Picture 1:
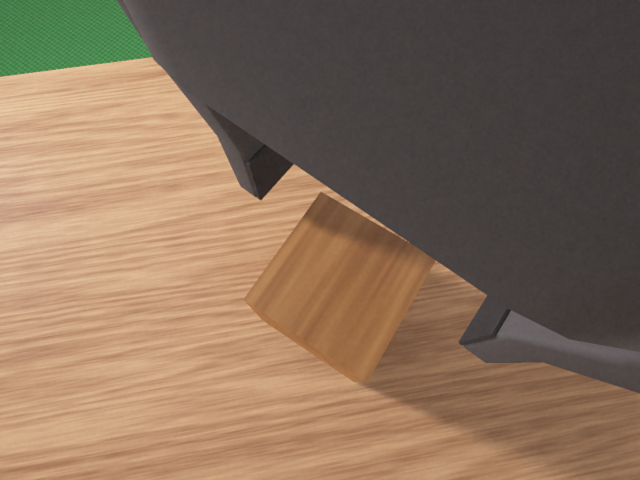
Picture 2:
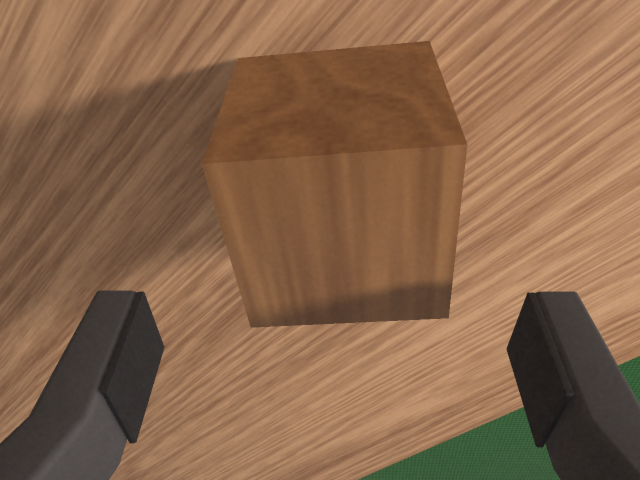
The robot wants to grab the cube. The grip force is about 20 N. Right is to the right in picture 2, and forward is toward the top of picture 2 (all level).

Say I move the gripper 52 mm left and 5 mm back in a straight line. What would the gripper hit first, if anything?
Nothing
